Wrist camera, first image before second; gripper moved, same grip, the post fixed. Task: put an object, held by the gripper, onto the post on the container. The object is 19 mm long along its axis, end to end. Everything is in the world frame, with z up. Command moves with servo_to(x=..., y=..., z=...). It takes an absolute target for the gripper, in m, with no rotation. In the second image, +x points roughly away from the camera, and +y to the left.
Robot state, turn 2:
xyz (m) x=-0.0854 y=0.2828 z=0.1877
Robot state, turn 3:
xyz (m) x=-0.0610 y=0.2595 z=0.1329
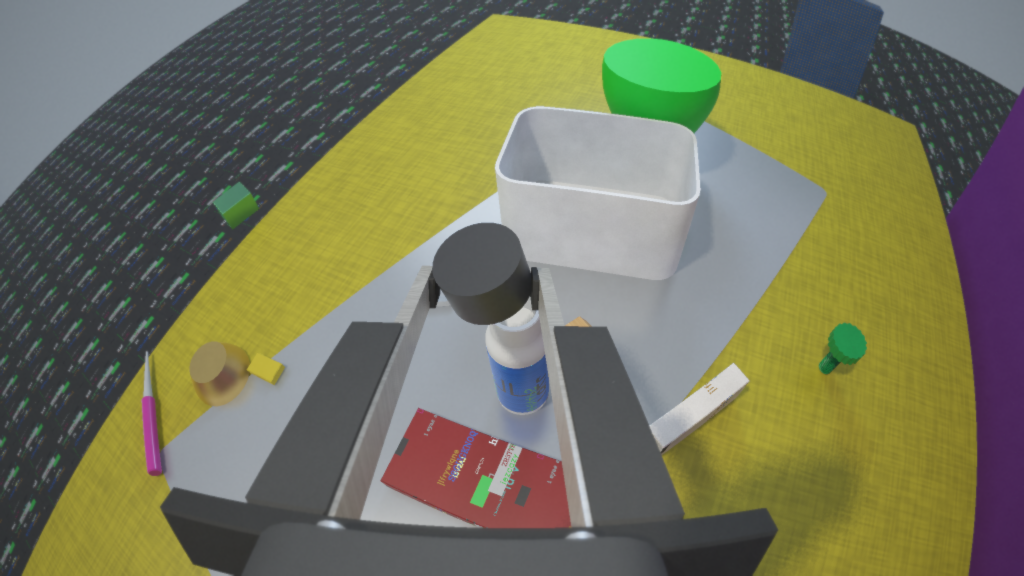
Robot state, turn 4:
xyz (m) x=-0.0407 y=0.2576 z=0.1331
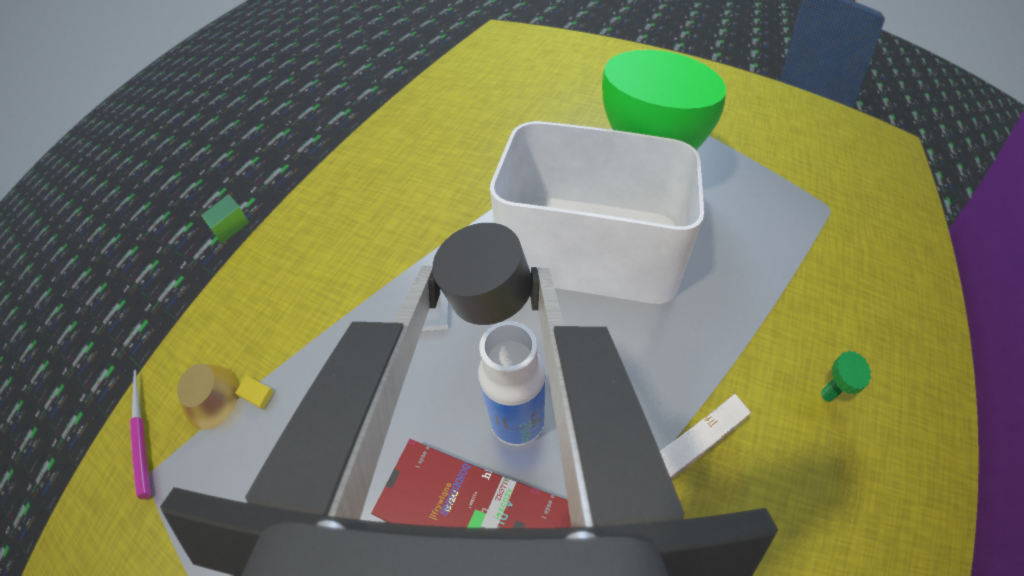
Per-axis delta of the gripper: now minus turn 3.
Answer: x=0.0203 y=-0.0019 z=0.0002
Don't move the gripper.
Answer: servo_to(x=-0.0407, y=0.2576, z=0.1331)
